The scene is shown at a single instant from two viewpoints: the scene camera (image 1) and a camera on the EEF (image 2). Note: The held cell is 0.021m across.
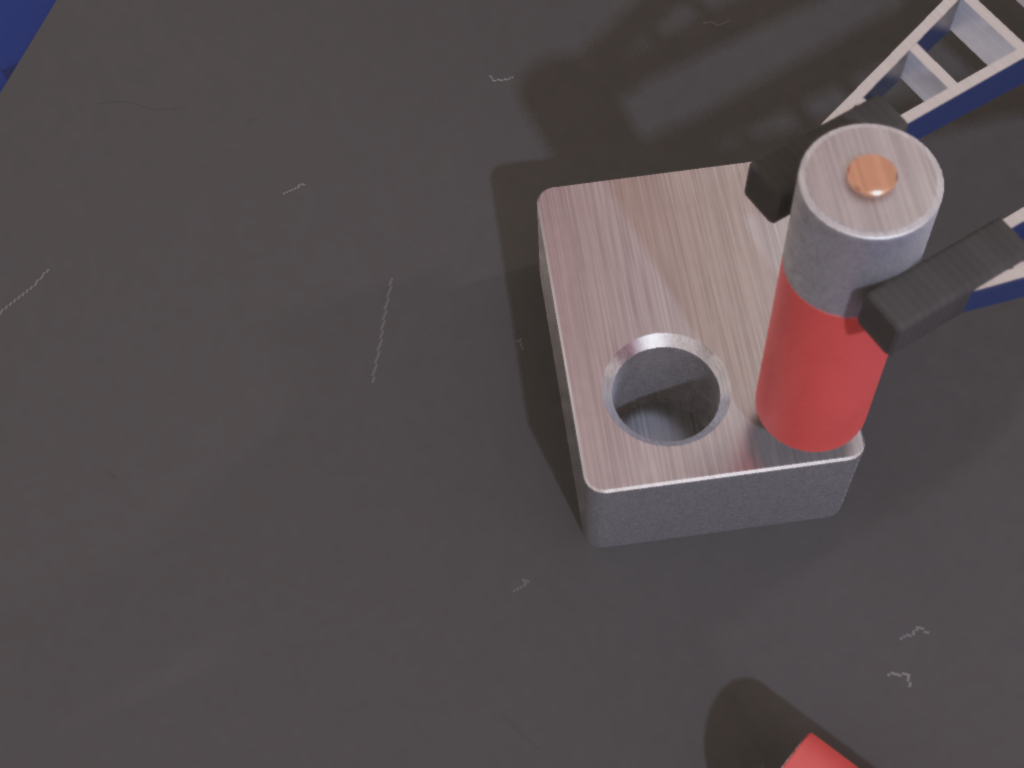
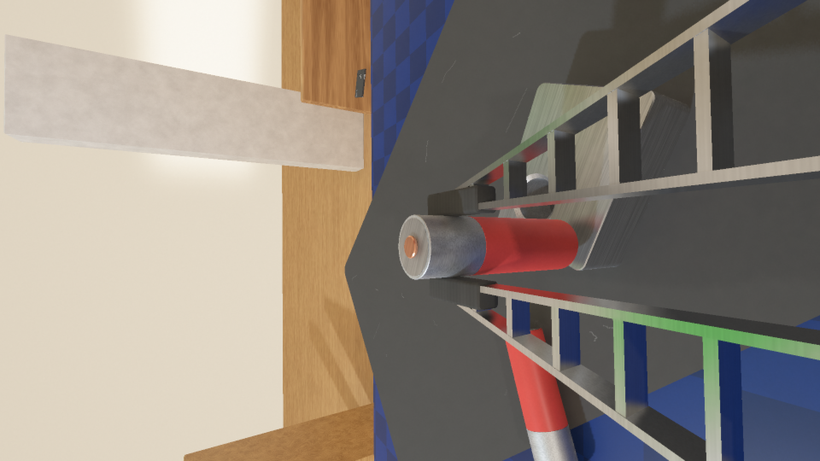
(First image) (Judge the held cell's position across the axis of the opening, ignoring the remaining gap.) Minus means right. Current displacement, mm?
-27.6 mm

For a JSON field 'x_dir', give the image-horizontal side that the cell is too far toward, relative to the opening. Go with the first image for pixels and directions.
right

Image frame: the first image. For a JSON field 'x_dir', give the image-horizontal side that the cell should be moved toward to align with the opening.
left

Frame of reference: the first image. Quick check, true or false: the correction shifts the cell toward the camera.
False

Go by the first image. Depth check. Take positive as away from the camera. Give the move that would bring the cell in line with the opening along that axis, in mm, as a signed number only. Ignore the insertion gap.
+1.2

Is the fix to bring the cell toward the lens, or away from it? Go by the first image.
Away from the lens, 1.2 mm.
